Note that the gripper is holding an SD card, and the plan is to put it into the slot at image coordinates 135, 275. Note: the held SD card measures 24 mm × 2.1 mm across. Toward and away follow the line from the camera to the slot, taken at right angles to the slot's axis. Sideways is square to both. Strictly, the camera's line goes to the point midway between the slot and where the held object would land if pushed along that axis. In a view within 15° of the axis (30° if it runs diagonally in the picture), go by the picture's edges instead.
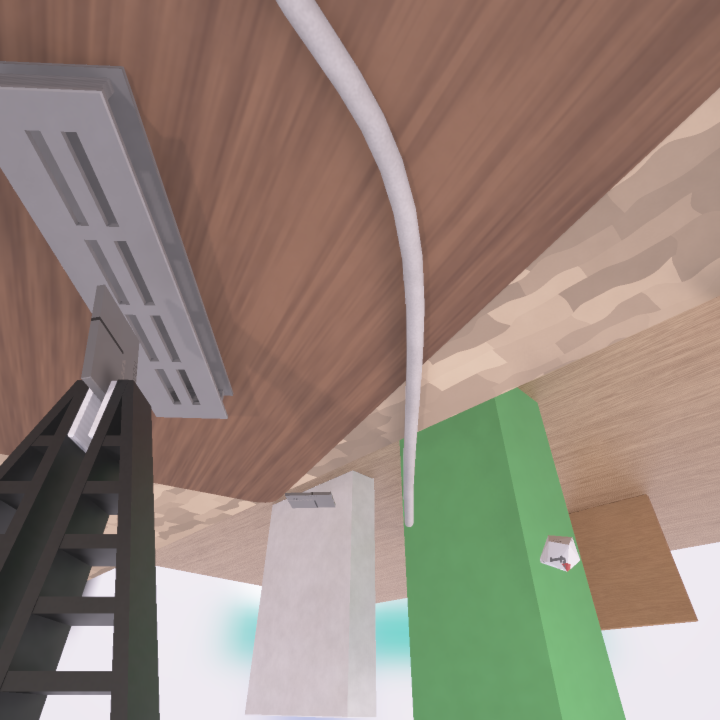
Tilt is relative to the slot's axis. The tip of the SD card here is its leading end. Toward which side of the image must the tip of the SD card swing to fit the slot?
Right
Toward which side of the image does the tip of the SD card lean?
Left
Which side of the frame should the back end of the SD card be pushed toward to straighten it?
Left
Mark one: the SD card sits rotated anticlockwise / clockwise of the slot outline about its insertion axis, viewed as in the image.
anticlockwise
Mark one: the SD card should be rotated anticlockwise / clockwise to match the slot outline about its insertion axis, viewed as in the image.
clockwise
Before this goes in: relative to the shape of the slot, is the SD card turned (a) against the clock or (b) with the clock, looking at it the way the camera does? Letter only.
a
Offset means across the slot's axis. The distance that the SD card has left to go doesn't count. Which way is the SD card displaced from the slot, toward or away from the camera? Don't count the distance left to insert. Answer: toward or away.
away
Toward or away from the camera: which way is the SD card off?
Away from the camera
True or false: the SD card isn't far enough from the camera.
False
